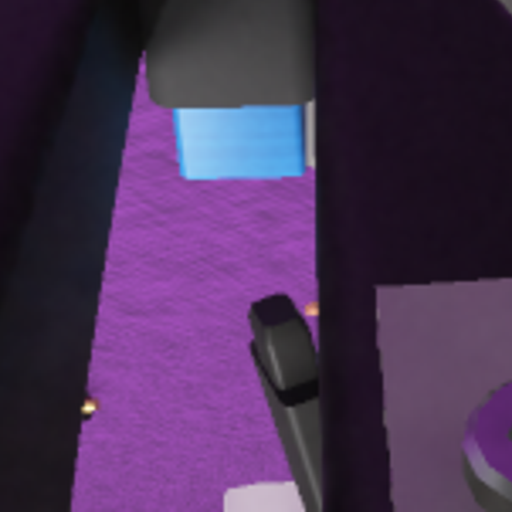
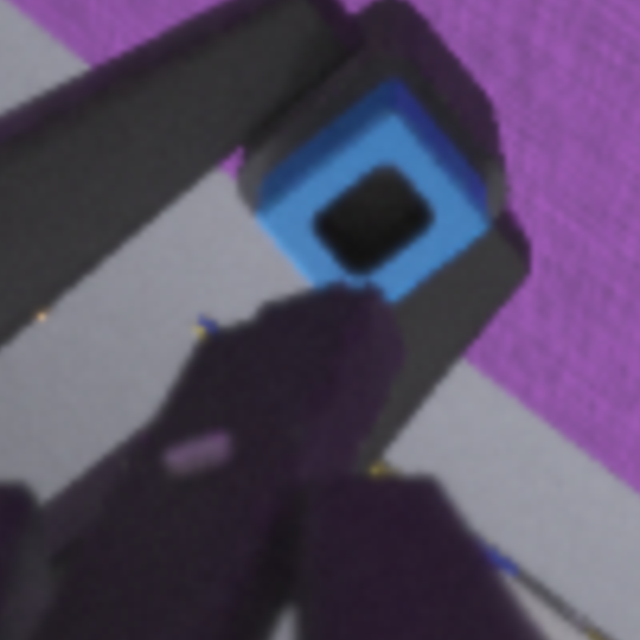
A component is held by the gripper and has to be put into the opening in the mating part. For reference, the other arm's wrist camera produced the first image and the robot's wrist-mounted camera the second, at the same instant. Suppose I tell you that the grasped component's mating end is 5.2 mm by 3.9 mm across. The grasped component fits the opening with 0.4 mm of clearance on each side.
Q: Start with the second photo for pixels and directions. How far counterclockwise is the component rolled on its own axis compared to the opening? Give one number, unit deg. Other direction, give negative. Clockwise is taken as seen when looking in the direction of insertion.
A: -20
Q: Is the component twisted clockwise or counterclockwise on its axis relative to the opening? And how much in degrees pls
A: 20° clockwise
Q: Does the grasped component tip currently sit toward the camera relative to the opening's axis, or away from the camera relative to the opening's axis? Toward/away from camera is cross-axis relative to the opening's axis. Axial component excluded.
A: Away
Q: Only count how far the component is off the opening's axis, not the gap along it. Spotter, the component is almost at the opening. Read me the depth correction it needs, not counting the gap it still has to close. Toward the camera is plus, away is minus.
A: +1.1 mm
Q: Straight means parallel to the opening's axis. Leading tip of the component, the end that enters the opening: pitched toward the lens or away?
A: Away
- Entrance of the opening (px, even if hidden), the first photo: (246, 143)
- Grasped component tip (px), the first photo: (274, 309)
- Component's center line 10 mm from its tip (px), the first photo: (301, 402)
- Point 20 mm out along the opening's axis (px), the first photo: (268, 345)
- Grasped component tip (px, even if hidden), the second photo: (316, 320)
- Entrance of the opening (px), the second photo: (373, 221)
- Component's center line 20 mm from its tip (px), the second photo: (254, 439)
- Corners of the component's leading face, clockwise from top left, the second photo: (269, 304), (343, 281), (362, 335), (288, 358)
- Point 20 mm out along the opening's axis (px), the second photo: (373, 344)
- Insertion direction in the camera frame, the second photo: [-0.09, -0.29, 0.95]
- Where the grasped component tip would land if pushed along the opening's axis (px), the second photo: (321, 237)
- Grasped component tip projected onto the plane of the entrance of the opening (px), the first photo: (259, 163)
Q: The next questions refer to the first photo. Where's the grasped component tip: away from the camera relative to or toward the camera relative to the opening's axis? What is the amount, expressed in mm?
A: 3.0 mm toward
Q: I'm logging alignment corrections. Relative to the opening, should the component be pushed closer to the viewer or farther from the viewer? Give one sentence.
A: It should be pushed farther from the viewer.
